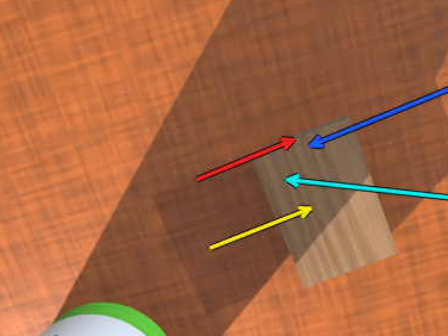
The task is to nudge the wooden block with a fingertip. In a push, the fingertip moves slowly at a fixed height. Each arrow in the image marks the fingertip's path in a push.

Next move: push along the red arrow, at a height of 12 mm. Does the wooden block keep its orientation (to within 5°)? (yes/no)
no
